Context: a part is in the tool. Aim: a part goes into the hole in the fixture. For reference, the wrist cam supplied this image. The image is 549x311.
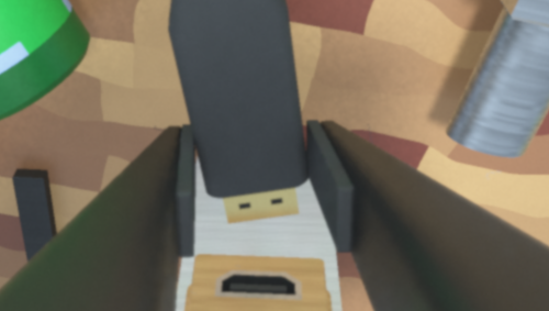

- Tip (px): (262,212)
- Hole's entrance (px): (258,284)
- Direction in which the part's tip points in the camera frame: [0.18, 0.80, 0.57]
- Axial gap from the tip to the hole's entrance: 12 mm
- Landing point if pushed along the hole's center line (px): (261,258)

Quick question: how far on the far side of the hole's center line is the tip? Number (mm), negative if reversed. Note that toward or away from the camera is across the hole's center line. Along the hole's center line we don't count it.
7

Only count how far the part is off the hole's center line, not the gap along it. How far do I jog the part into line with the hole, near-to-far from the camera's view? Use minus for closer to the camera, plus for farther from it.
-7 mm

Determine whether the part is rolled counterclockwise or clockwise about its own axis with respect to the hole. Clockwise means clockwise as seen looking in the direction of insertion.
Counterclockwise

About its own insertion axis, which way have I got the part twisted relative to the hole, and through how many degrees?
Counterclockwise, through 5 degrees.

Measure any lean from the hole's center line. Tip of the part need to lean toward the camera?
Yes

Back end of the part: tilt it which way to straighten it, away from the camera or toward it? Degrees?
Away from the camera, 3°

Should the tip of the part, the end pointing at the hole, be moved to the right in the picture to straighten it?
No

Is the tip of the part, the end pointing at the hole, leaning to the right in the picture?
Yes
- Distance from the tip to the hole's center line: 7 mm
